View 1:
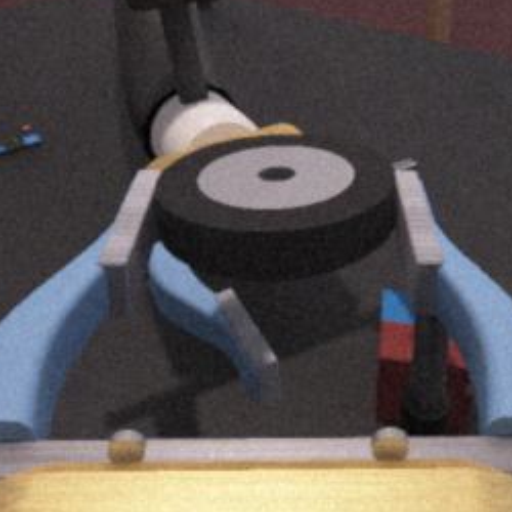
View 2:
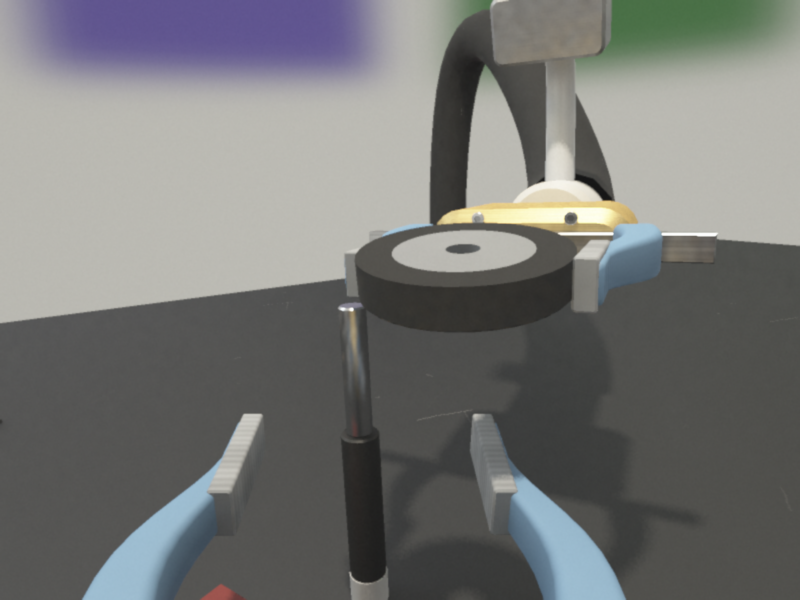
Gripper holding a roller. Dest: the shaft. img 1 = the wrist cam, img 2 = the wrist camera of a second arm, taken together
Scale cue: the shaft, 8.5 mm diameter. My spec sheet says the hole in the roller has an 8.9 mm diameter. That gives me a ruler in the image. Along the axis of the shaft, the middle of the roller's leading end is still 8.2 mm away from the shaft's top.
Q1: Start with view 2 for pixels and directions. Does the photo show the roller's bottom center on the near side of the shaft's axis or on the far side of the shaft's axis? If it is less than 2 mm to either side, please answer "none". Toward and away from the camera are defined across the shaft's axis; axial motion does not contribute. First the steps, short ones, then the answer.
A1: View 2: bottom at (464, 288), shaft at (352, 305)
View 1: bottom at (278, 217), shaft at (438, 261)
Let g be the gap along the axis, d the offset away from view 2's camera, and s the offset to the right in view 2
s ≈ 31.7 mm
In view 2 it looks 2.6 mm out along the axis: 0.97 g + 0.22 d - 0.02 s = 2.6
In view 1 it looks 3.7 mm out along the axis: 0.79 g - 0.47 d - 0.4 s = 3.7
Solving: g = 8.1 mm, d = -21.2 mm
Answer: near side
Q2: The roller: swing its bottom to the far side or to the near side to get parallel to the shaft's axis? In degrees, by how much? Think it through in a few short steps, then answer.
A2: Bottom at (464, 288)
10 mm back along its center line: (463, 251)
If it were straight, that would be at (463, 250)
The difference has a component of 1.1 px to the near side
At about 0.69 px/mm, that's 1.1 / 0.69 = 1.6 mm
Its top leans asin(1.6 / 10) = 9° that way, so its bottom points to the far side
Answer: 9° to the near side
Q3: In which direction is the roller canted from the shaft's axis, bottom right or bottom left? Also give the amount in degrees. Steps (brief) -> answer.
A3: Bottom at (464, 288)
10 mm back along its center line: (463, 251)
If it were straight, that would be at (463, 250)
The difference has a component of 1.2 px left
At about 3.91 px/mm, that's 1.2 / 3.91 = 0.3 mm
Its top leans asin(0.3 / 10) = 2° that way, so its bottom points right
Answer: 2° right
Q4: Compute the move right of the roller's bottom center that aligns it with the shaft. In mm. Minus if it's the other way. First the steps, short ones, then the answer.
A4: Bottom at (464, 288), shaft at (352, 305)
Gap along the axis ≈ 8.2 mm
Pushed straight on, it lands at (464, 319)
Its miss has a component of 111.3 px right
Scale that way ≈ 3.51 px/mm
Offset = 111.3 / 3.51 = 31.7 mm
Answer: -31.7
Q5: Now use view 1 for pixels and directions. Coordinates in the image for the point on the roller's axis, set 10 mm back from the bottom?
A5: (276, 177)
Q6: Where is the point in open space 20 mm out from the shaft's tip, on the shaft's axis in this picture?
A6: (446, 187)
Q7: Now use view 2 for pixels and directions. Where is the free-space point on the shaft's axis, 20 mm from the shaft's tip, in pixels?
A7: (348, 239)
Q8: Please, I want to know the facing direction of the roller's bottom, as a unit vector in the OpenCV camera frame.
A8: [0.07, 0.93, 0.37]
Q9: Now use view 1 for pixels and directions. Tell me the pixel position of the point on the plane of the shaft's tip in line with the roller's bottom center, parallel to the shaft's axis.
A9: (278, 246)
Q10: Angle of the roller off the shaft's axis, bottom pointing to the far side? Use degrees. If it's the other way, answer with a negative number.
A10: -9
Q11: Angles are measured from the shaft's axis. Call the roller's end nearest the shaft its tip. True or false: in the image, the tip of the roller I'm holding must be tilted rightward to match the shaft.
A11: False
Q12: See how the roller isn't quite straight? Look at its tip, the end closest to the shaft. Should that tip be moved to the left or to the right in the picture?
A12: Left
